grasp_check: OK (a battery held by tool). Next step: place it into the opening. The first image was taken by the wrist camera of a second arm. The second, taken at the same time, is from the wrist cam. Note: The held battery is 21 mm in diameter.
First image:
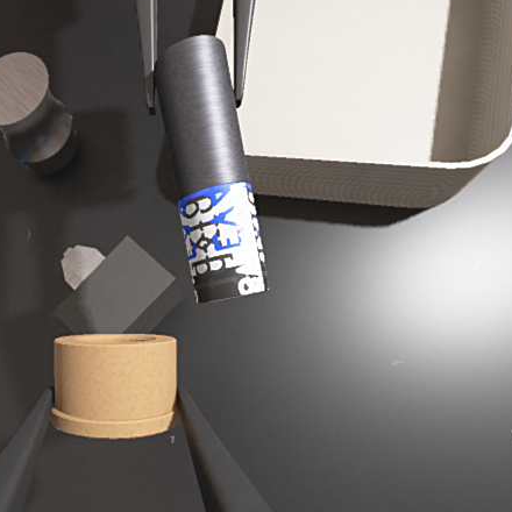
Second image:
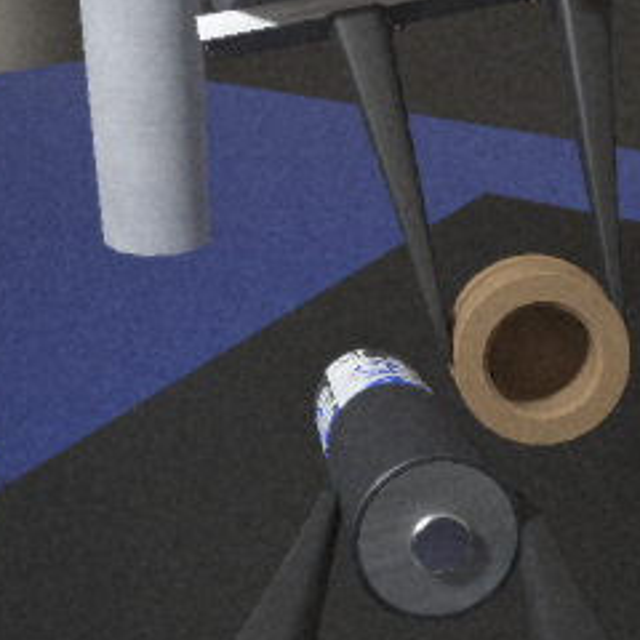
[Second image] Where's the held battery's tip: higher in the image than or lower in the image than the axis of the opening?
Lower

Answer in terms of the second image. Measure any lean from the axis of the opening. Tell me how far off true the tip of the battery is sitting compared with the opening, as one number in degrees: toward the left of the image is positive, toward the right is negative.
11°

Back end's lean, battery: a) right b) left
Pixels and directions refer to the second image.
a
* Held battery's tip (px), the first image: (232, 297)
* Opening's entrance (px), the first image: (115, 338)
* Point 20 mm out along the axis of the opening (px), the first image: (114, 271)
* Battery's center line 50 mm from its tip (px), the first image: (201, 128)
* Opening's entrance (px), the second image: (543, 361)
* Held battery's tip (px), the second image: (369, 402)
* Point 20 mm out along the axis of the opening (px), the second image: (555, 383)
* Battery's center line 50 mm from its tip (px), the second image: (412, 486)
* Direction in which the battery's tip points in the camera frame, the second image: [-0.20, -0.20, 0.96]
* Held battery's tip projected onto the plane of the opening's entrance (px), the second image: (374, 388)
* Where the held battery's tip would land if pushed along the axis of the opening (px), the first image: (232, 337)
